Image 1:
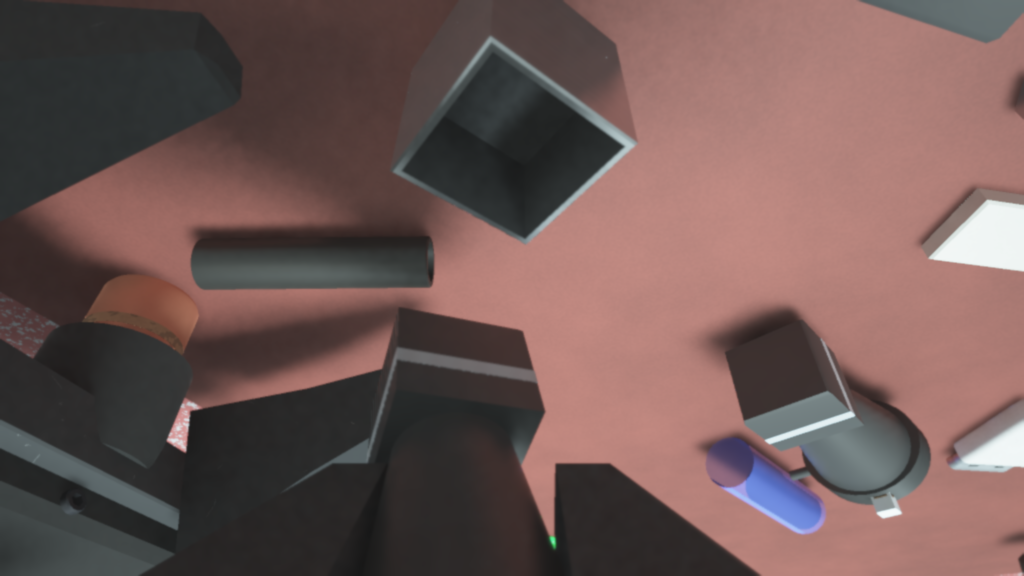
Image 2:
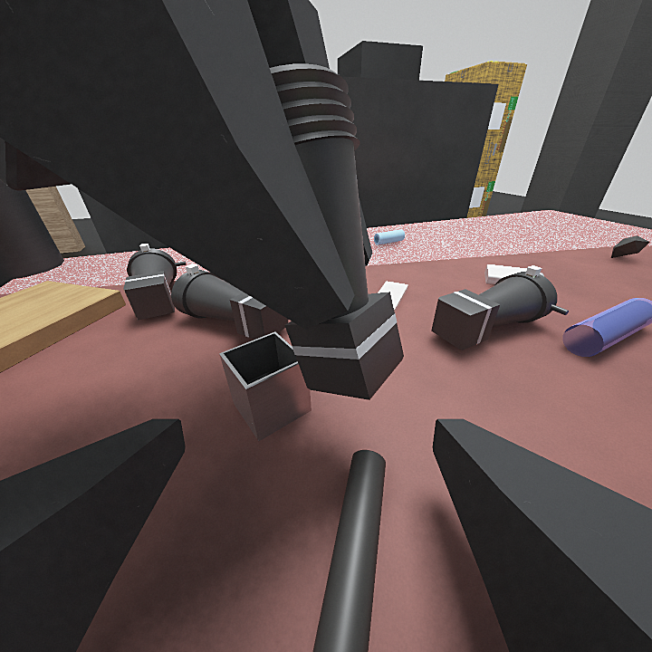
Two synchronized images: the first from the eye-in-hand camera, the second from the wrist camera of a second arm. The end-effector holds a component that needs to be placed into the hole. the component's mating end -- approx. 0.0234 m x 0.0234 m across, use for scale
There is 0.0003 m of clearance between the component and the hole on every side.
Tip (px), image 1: (445, 365)
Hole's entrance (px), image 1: (511, 158)
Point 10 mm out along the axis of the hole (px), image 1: (510, 203)
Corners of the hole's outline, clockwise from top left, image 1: (492, 51), (625, 146), (525, 239), (401, 171)
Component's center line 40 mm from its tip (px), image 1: (460, 549)
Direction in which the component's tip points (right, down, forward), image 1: [-0.15, -0.51, 0.85]
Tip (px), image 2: (356, 374)
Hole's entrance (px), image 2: (262, 356)
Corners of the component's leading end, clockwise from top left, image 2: (310, 390), (347, 356), (402, 360), (369, 400)
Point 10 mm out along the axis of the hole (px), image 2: (258, 335)
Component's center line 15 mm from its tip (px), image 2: (344, 333)
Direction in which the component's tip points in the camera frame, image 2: [0.27, 0.90, 0.33]
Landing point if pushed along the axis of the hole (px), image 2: (355, 396)
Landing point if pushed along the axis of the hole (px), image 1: (449, 325)
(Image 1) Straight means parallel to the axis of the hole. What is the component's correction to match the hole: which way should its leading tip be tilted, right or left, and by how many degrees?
Right, 7 degrees
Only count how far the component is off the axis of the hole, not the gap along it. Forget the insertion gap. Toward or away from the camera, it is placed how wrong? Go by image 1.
Too far away from the camera
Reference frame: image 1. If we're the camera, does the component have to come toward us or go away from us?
toward us
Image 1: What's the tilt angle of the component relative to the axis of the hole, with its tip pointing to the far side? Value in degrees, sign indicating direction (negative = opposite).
19
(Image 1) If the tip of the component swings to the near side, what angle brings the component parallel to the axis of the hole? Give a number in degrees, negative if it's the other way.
19
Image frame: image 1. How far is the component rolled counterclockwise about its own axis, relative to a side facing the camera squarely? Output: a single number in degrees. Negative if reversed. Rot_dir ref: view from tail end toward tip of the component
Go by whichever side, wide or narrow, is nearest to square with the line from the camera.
-19
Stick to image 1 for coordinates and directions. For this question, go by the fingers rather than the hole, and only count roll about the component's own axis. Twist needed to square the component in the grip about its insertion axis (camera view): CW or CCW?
CCW
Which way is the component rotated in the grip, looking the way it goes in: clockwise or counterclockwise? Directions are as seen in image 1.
clockwise
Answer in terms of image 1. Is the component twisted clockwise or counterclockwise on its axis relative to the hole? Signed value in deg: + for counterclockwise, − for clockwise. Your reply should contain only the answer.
17
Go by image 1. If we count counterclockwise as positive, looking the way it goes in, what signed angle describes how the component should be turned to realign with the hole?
-17°
